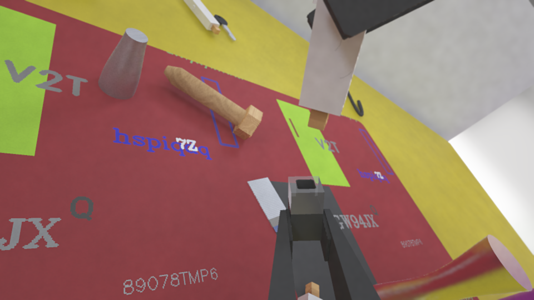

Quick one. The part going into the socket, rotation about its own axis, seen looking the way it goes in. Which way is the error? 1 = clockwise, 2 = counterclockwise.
1

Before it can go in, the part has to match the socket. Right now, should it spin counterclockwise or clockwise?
counterclockwise

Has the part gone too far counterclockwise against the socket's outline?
No

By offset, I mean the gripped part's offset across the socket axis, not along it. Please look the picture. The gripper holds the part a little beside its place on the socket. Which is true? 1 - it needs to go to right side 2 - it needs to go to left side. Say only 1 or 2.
2

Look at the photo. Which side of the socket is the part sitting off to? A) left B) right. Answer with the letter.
B

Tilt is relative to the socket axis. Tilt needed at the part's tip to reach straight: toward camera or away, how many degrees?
Toward, 16°

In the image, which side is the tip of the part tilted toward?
Left

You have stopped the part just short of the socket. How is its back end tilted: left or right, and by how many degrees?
Right, 8°

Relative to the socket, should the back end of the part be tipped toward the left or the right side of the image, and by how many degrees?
Toward the left side, 8 degrees
